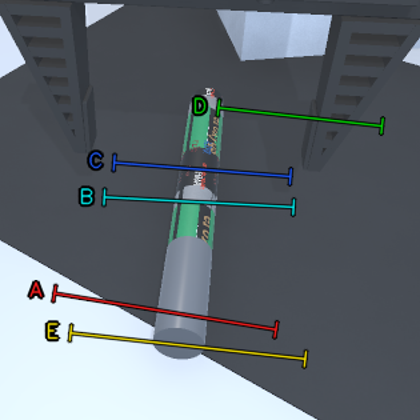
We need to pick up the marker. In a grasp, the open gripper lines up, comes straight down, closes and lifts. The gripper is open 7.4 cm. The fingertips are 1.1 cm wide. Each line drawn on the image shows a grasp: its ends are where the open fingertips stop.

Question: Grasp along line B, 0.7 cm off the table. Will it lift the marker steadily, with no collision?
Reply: Yes.
